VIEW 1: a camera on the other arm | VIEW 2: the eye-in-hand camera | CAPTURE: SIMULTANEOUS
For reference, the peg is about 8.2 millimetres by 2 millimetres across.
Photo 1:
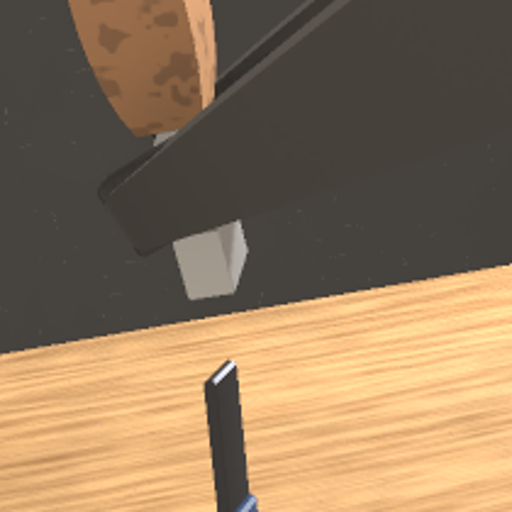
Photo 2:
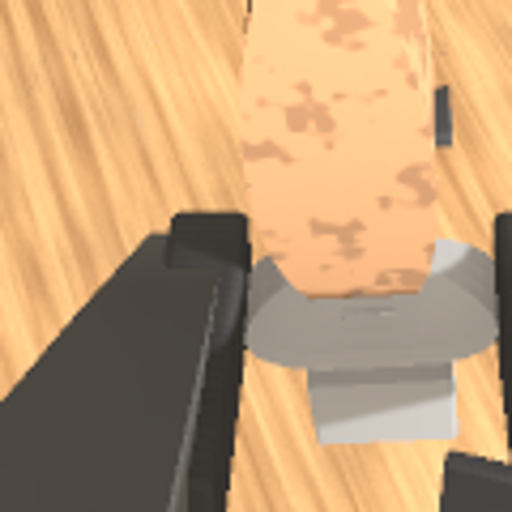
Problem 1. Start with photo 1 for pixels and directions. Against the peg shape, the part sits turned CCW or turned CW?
CCW
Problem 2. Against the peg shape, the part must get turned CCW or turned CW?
CW
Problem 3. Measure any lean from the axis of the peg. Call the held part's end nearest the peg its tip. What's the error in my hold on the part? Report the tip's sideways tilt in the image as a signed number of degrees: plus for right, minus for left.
9°
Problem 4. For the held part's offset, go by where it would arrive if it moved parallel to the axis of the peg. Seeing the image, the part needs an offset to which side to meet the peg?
The left
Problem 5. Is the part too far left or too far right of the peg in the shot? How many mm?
Right, 1.3 mm
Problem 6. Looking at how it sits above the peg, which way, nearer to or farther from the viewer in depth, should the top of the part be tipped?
Away from the viewer
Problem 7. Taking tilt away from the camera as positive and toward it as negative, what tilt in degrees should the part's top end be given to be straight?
+5°
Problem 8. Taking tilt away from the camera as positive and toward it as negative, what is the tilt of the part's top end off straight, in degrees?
-5°
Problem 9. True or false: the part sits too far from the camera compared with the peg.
False
